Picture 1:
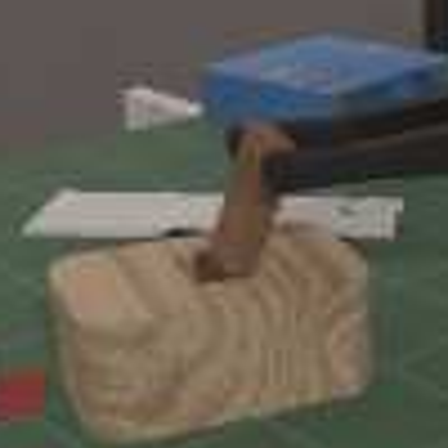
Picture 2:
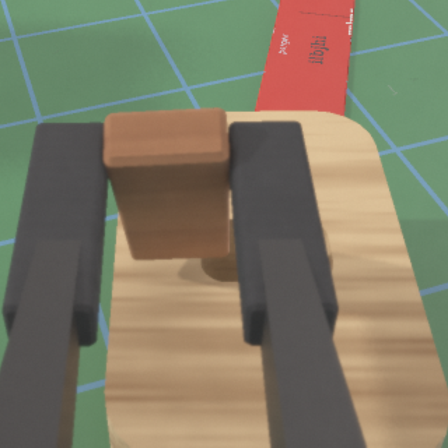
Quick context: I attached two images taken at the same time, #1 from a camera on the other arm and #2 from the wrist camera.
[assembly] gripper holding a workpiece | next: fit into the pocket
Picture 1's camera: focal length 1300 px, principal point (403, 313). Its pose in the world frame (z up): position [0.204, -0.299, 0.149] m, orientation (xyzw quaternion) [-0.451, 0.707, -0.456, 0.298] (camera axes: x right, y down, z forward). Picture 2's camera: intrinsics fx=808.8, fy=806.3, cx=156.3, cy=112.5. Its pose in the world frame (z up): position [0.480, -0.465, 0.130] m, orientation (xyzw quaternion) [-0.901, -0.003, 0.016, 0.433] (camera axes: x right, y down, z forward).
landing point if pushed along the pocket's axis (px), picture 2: (180, 259)
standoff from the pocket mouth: 5 mm
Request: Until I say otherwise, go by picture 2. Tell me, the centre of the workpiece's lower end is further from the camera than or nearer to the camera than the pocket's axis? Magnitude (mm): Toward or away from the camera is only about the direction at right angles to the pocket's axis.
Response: 3 mm nearer
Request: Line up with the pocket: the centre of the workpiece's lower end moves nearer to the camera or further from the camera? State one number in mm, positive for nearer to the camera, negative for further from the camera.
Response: -3
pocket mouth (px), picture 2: (265, 249)
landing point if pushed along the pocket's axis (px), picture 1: (232, 284)
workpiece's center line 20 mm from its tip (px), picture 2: (171, 181)
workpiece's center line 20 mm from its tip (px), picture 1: (255, 185)
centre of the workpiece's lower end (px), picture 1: (230, 264)
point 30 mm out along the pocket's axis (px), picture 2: (277, 104)
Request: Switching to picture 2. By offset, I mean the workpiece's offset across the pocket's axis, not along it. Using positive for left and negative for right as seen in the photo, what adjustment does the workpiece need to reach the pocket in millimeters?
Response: -14 mm
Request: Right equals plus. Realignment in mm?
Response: 14 mm
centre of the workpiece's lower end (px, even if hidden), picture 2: (179, 237)
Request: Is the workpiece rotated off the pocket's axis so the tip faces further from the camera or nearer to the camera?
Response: further
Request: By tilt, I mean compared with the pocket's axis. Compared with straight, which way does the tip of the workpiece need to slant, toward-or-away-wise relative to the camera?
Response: Toward the camera
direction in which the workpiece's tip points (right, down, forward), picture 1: [-0.32, 0.90, 0.29]
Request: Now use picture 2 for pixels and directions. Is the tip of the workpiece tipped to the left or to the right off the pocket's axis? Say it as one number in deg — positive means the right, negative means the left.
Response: 1
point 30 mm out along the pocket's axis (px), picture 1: (198, 148)
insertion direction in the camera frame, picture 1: [0.01, 0.91, 0.41]
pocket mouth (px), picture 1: (207, 266)
